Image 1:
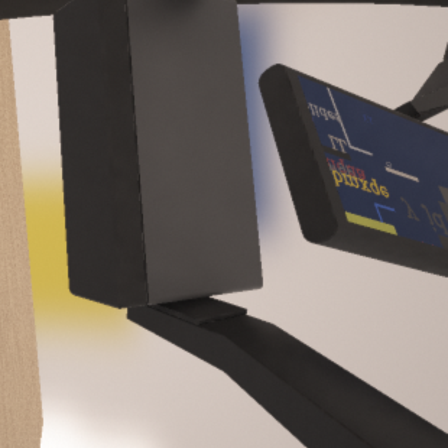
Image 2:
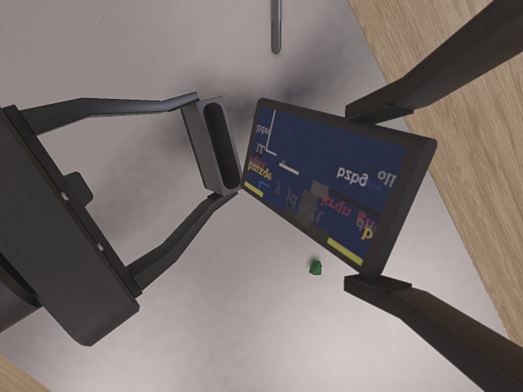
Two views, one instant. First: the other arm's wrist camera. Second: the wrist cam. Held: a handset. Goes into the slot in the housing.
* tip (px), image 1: [292, 145]
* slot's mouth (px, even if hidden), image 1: [216, 145]
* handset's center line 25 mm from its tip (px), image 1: [350, 165]
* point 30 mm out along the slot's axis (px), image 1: [299, 144]
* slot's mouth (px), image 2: [223, 147]
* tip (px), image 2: [254, 146]
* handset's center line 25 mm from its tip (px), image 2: [278, 157]
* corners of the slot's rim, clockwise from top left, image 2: [200, 105], [220, 100], [242, 185], [225, 191]
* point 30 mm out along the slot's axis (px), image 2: [242, 149]
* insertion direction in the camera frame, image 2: [-0.52, -0.19, 0.84]
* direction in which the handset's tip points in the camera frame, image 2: [-0.56, -0.40, 0.73]
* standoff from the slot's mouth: 35 mm
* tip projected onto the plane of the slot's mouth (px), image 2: [230, 145]
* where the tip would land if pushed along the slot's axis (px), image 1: [198, 146]

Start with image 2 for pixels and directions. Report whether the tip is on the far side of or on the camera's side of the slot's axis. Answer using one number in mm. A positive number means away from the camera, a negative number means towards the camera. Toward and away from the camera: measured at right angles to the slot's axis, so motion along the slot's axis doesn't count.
6

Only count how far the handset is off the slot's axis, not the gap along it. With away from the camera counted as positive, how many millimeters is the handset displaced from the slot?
6 mm

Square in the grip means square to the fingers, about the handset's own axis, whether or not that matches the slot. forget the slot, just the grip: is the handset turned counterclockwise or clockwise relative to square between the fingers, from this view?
counterclockwise

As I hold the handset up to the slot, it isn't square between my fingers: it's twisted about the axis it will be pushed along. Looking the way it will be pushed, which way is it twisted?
Counterclockwise

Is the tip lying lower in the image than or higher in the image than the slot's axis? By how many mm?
2 mm higher

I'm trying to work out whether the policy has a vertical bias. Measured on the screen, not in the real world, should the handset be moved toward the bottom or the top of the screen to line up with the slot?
Bottom

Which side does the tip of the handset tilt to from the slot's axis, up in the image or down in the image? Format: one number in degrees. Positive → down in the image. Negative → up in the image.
-13

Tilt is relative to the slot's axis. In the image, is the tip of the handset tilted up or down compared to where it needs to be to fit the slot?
up

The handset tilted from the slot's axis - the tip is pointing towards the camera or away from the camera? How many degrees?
5 degrees towards

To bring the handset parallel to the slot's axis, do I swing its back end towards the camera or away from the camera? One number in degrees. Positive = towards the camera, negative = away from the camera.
5

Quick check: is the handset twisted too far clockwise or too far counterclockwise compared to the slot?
clockwise
